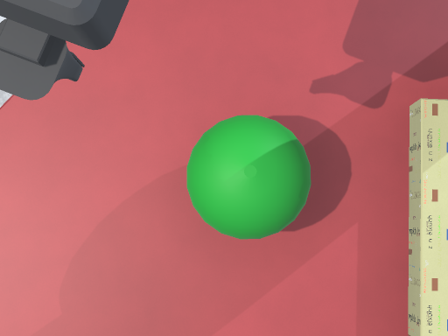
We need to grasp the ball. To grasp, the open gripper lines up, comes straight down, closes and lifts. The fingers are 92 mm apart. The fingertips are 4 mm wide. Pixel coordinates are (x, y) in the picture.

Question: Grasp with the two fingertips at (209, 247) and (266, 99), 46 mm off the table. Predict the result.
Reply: It's held firmly, and lifts cleanly.
